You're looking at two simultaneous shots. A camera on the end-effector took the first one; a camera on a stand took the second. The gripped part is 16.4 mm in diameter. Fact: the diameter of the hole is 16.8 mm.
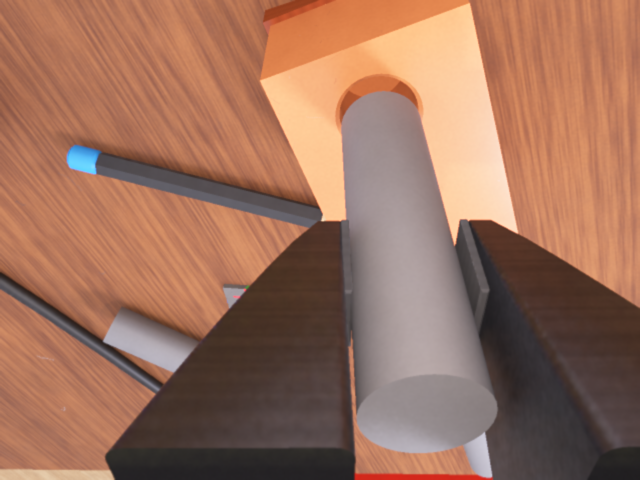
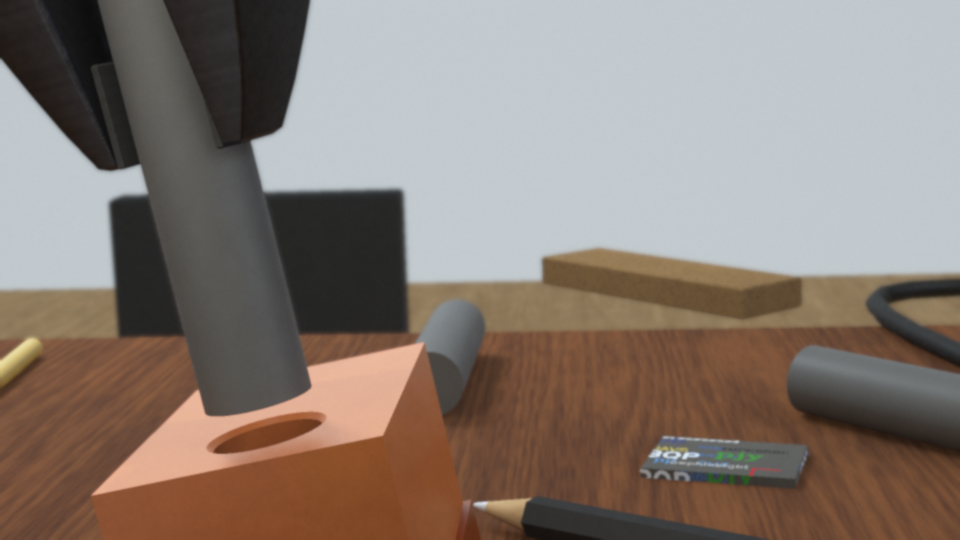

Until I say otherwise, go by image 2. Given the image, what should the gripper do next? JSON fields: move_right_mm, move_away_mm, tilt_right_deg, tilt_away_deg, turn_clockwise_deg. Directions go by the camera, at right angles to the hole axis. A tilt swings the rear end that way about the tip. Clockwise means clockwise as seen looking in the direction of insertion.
{"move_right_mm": -0.1, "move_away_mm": -0.1, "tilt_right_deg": 0, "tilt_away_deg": -1, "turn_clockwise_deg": 0}
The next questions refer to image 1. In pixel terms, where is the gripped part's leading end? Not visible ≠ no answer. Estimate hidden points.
(381, 128)
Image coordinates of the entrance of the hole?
(379, 115)
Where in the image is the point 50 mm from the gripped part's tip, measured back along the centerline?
(409, 308)
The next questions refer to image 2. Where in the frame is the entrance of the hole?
(266, 432)
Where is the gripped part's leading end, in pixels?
(258, 398)
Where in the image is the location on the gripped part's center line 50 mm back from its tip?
(175, 71)
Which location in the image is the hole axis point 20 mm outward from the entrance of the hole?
(233, 305)
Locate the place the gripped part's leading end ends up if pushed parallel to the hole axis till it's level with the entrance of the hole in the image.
(267, 431)
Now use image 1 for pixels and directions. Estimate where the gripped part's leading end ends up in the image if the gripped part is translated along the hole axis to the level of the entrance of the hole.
(379, 116)
